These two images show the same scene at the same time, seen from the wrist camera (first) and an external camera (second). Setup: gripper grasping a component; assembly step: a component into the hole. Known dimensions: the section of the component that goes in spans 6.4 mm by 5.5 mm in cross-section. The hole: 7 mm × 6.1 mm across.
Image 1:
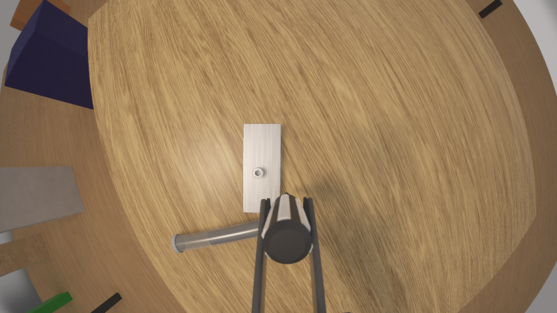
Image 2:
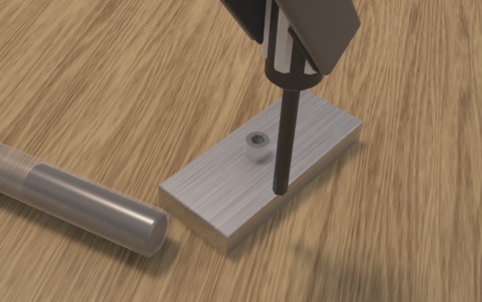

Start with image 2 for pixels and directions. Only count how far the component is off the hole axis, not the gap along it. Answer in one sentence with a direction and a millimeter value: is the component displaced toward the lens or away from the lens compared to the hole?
It is displaced 36.4 mm toward the lens.
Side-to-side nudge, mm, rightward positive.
-11.9 mm
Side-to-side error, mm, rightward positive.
11.9 mm
